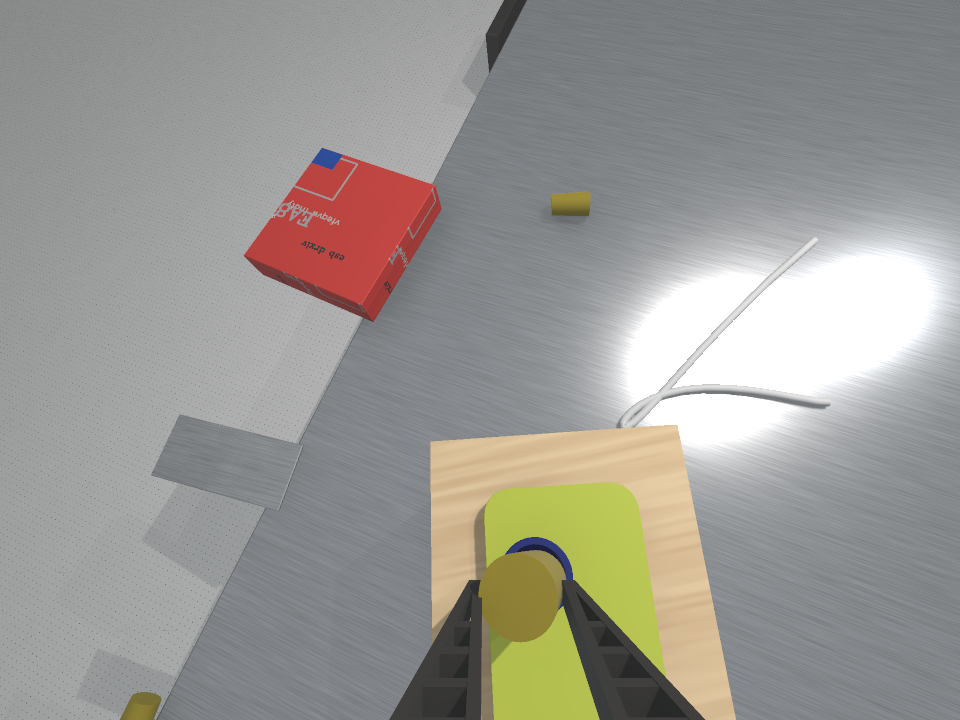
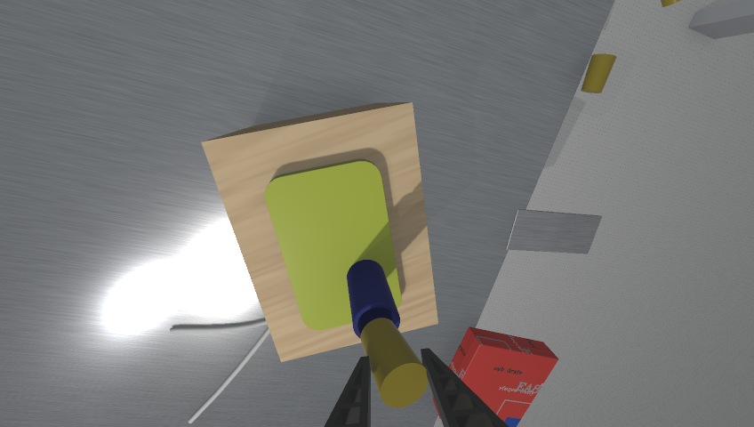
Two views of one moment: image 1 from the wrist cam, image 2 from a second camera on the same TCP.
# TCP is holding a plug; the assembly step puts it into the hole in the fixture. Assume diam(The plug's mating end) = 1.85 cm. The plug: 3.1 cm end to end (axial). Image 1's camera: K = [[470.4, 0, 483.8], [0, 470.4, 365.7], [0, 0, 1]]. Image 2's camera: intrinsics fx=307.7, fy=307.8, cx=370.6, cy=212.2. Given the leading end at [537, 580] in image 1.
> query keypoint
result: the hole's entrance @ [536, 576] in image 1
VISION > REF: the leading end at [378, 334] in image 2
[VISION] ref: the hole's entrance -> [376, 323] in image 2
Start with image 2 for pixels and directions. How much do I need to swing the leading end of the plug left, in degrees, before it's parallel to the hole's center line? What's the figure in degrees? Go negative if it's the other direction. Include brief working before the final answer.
Leading end at [378, 334]
30 mm back along its center line: [404, 384]
If it were straight, that would be at [391, 390]
The difference has a component of 13.9 px right
At about 2.7 px/mm, that's 13.9 / 2.7 = 5.1 mm
Its tail end leans asin(5.1 / 30) = 10° that way, so its leading end points left
So: -10
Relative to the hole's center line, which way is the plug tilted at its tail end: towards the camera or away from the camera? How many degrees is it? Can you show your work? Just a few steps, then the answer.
If it were straight, the plug would be seen about 42° from end-on
It's seen about 41° from end-on
Its tail end leans 42 - 41 = 1° towards the camera, so its leading end points away from the camera
So: Towards, 1°
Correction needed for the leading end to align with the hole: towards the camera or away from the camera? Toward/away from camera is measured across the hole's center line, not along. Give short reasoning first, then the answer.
Leading end at [378, 334], hole at [376, 323]
Gap along the axis ≈ 8.0 mm
Pushed straight in, it lands at [375, 322]
Its miss has a component of 1.2 px towards the camera
Scale that way ≈ 1.67 px/mm
Offset = 1.2 / 1.67 = 0.7 mm
So: Away
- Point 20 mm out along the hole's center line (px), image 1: [536, 581]
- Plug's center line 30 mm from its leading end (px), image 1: [518, 595]
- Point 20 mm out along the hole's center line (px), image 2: [384, 355]
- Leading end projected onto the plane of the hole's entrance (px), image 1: [537, 578]
